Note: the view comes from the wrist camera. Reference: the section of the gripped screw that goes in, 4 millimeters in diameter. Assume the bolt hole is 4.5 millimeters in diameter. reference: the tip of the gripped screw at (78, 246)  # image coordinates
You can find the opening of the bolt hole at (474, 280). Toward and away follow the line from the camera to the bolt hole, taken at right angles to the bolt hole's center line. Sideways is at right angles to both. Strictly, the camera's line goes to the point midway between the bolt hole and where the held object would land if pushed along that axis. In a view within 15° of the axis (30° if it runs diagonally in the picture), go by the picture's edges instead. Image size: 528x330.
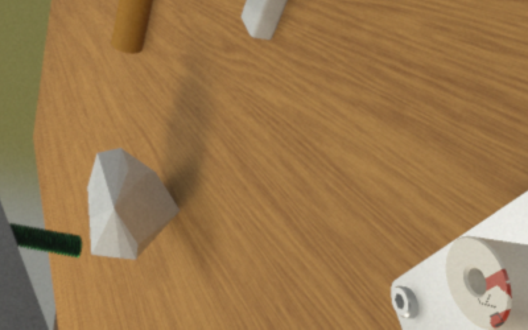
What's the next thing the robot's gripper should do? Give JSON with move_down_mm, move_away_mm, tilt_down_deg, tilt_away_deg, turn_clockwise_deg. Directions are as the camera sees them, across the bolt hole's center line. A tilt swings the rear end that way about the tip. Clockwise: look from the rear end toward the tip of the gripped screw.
{"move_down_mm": -4.5, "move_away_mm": 1.6, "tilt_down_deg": 2, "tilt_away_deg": 9, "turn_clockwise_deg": 0}
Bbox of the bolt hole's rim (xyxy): [465, 267, 484, 294]
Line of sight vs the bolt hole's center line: 54 degrees
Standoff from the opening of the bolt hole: 0.0714 m
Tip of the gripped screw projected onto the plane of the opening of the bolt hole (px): (486, 310)
